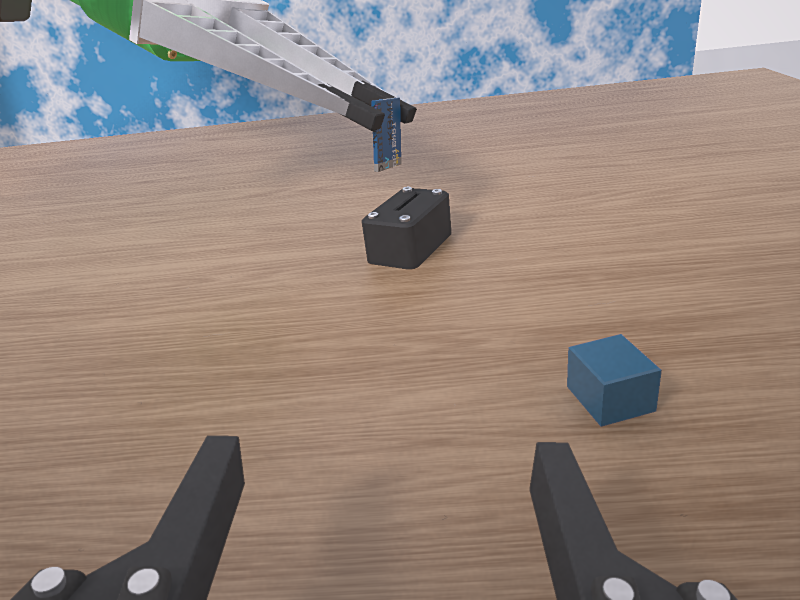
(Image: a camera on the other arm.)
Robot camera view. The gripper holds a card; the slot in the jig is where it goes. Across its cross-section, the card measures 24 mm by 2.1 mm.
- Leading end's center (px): (388, 168)
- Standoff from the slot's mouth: 16.7 mm
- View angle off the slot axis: 70 degrees
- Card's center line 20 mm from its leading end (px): (387, 125)

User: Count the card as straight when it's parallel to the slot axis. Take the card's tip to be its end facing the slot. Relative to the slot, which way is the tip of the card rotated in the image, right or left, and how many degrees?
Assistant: Left, 5 degrees

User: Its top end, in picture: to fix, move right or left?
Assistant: left

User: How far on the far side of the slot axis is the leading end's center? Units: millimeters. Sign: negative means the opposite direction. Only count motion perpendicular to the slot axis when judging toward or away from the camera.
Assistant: 2.9
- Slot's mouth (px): (407, 200)

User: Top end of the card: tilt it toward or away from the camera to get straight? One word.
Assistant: toward

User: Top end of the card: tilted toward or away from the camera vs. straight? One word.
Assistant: away
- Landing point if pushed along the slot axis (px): (392, 200)
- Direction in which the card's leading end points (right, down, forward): [0.02, 0.93, 0.37]
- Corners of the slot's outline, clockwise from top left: (394, 209), (416, 192), (420, 192), (398, 210)
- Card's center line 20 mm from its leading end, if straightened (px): (383, 126)
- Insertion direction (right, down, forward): [0.11, 0.86, 0.49]
